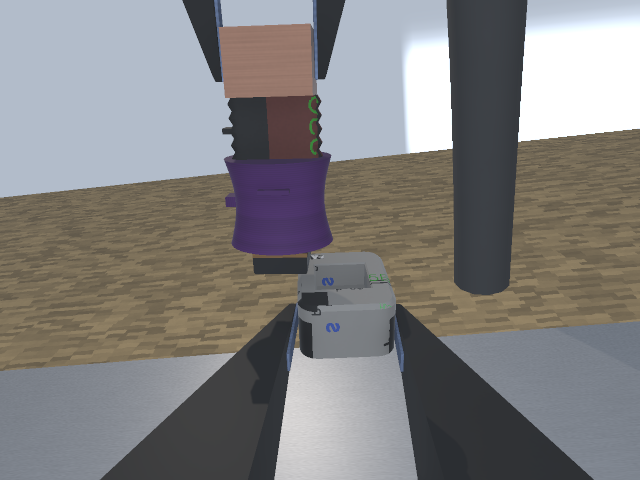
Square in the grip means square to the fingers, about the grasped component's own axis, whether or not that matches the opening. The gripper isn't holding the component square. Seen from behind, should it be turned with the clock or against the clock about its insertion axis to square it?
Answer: It should be turned against the clock.
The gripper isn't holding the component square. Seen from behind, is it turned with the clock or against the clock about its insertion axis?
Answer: It's turned with the clock.
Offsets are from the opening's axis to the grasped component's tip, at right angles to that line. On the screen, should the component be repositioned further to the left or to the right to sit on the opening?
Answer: It should be repositioned further to the right.
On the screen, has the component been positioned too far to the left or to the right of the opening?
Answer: It has been positioned too far to the left.
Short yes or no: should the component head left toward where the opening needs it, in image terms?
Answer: No
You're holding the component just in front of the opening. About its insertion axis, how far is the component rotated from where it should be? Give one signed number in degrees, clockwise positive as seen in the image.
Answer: +5°
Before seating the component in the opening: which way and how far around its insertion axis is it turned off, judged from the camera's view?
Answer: clockwise 5°
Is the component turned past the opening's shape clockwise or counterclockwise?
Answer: clockwise
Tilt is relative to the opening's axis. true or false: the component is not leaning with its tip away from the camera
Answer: true
